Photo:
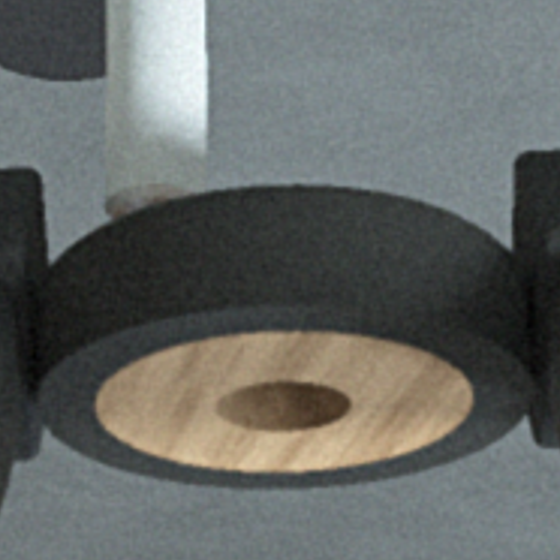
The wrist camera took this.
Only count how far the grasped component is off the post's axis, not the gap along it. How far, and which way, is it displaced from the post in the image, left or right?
9.0 mm right

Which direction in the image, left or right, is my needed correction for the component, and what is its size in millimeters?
Left, 9.0 mm
